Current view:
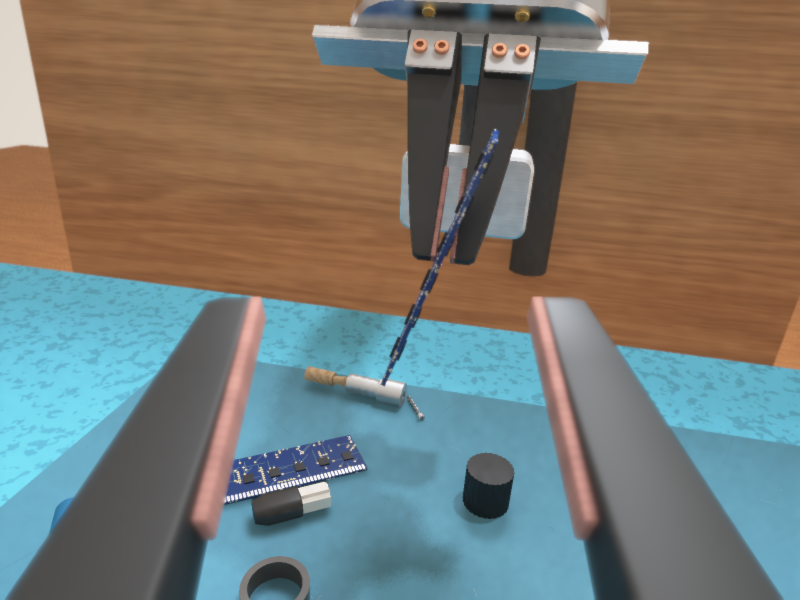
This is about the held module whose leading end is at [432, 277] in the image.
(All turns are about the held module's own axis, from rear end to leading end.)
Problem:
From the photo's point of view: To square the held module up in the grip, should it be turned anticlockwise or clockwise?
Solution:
Anticlockwise
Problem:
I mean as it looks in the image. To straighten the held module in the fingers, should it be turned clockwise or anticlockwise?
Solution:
Anticlockwise
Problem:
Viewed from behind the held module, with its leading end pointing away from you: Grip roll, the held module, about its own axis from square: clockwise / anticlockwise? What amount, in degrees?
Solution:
Anticlockwise, 19°
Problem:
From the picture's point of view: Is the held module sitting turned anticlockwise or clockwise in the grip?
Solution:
Clockwise
